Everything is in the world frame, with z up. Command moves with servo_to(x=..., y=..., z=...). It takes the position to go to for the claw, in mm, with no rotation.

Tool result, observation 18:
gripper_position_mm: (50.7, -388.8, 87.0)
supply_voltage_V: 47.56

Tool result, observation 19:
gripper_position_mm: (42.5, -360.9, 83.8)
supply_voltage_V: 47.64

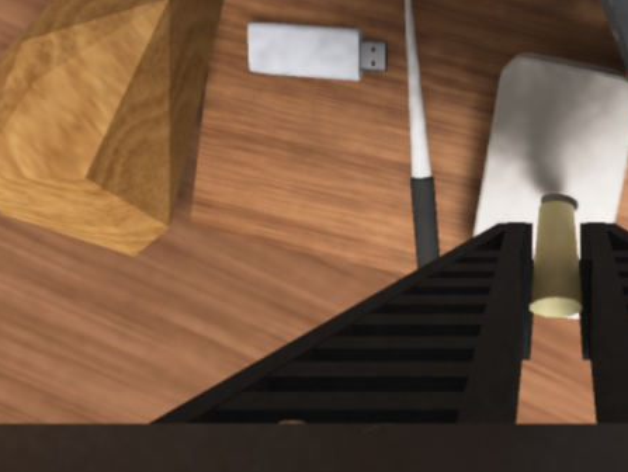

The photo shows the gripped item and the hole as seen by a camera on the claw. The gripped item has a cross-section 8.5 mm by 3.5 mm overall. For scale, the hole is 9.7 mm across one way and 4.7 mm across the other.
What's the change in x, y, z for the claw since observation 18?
(-8.2, 27.9, -3.2)
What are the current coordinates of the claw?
(42.5, -360.9, 83.8)
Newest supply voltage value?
47.64 V
